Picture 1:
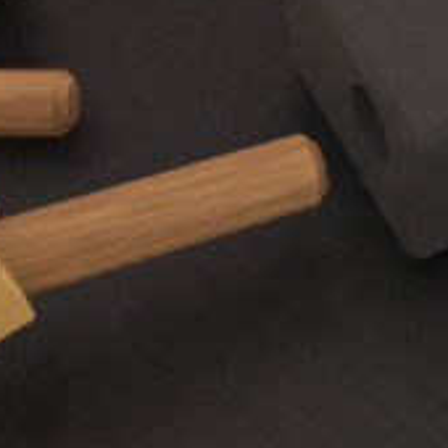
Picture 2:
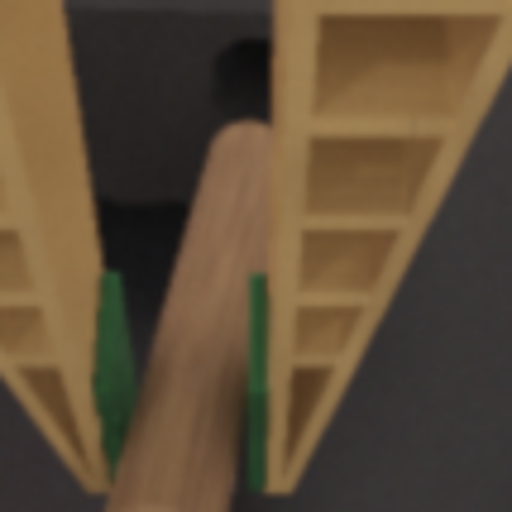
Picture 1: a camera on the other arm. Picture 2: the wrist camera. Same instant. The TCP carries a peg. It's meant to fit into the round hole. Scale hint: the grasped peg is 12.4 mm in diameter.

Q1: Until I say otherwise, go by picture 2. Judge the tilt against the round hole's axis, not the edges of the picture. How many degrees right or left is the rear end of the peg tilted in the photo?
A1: 4° left.
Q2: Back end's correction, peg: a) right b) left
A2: a
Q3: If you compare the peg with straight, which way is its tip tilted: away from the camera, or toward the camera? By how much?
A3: Away from the camera, 4 degrees
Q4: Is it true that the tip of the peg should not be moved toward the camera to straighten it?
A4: No
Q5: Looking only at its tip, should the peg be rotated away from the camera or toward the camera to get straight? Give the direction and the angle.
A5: Toward the camera, 4°
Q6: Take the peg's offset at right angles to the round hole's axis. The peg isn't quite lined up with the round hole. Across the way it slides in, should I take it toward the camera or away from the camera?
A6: toward
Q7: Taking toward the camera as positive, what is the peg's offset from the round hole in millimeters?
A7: -5.6 mm
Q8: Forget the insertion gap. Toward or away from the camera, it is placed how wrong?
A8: Too far away from the camera
